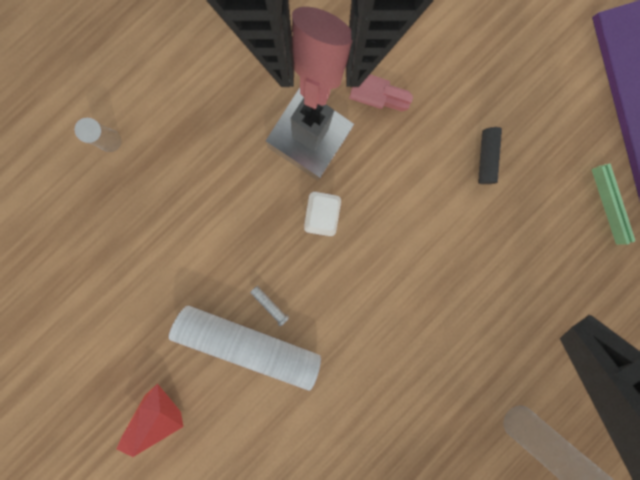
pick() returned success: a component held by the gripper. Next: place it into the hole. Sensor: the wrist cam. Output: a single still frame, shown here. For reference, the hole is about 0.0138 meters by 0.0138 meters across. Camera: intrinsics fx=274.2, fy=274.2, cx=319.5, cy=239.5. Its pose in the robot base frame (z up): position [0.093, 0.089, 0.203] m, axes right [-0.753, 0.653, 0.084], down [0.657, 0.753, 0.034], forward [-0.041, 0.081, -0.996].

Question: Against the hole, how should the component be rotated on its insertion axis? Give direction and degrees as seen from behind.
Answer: Clockwise 11°
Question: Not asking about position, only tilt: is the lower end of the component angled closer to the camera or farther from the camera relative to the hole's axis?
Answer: closer
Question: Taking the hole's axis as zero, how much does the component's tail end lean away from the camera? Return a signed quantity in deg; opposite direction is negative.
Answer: 2
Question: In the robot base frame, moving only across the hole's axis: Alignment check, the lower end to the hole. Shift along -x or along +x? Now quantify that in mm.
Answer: -x, 3 mm
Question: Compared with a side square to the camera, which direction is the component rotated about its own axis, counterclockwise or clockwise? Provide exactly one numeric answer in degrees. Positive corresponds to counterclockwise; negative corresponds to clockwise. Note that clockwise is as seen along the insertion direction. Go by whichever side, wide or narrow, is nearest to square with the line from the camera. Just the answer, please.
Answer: -15
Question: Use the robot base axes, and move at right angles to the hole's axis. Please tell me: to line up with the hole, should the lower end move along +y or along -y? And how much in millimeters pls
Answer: -y, 2 mm
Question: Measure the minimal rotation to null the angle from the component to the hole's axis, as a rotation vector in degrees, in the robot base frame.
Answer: [-2, 1, 0]
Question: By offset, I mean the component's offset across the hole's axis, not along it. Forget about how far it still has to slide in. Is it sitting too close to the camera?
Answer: Yes
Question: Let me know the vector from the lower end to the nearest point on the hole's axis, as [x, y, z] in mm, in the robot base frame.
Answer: [-2.9, -2.3, 0.0]
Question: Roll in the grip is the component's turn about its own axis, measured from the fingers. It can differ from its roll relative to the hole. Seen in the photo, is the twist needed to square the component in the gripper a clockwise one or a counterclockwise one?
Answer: It's a counterclockwise twist.
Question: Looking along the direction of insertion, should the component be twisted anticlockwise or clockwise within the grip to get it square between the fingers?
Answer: anticlockwise
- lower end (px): [314, 97]
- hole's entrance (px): [312, 114]
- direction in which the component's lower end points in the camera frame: [-0.08, 0.00, 1.00]
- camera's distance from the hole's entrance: 17.2 cm
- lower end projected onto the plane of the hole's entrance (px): [311, 120]
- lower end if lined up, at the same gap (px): [315, 89]
